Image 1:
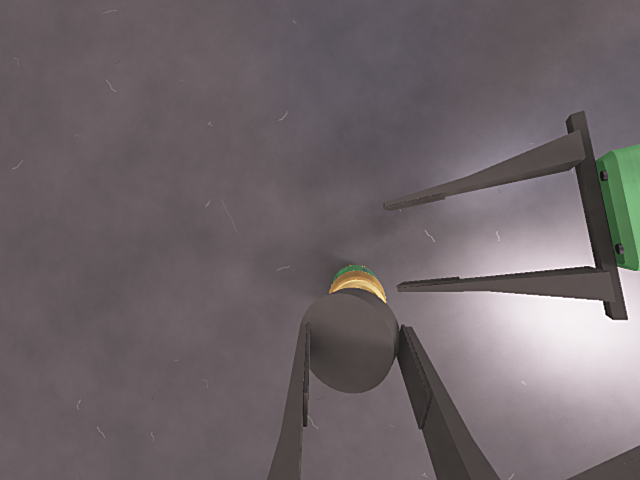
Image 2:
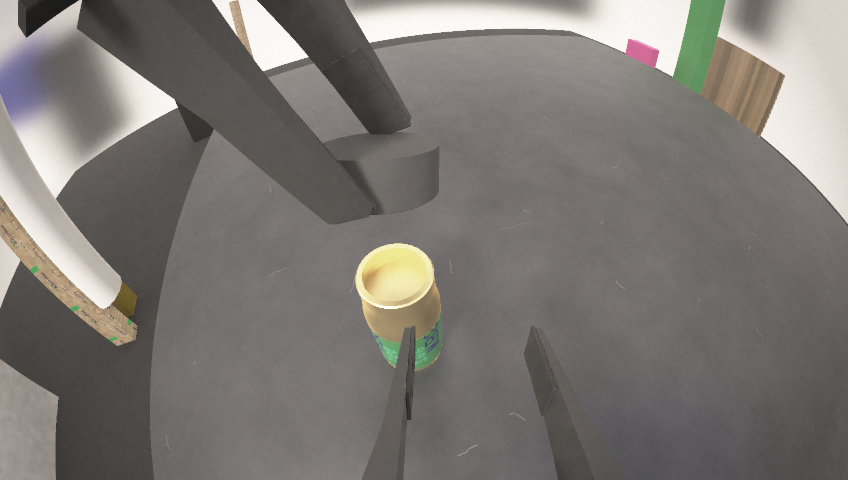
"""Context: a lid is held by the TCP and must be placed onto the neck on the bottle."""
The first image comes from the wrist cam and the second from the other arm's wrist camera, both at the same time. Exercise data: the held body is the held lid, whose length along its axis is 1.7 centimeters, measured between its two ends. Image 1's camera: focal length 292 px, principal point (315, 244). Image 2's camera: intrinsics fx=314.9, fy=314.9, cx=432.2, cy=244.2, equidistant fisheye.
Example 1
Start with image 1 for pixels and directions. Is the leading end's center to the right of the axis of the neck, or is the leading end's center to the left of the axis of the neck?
Left
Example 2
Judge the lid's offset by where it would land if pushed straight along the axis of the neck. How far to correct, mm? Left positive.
-3.0 mm
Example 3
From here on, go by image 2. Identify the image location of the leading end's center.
(379, 189)
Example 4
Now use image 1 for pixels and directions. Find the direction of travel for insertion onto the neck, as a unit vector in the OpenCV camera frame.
[0.11, -0.02, 0.99]
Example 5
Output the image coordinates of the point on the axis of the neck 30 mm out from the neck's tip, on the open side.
(359, 322)
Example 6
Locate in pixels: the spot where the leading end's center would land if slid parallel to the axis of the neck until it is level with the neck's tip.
(353, 308)
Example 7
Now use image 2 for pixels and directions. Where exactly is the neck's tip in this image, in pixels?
(393, 272)
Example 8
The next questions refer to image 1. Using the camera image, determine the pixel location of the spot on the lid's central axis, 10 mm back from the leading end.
(348, 338)
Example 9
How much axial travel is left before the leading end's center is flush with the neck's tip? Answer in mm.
47.4 mm
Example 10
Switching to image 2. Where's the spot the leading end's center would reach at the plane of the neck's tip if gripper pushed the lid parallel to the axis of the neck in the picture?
(395, 267)
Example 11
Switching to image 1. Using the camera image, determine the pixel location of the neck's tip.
(357, 308)
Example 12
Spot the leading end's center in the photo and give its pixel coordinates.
(354, 331)
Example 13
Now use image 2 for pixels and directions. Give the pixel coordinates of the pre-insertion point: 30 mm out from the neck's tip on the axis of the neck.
(383, 228)
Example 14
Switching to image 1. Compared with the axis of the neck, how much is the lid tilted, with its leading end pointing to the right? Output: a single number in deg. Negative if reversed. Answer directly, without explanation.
18
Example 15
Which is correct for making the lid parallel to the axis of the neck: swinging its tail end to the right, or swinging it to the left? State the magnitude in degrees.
18° right
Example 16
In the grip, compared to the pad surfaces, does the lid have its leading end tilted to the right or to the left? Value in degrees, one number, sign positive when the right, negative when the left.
25
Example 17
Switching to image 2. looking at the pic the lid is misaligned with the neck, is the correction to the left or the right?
to the left
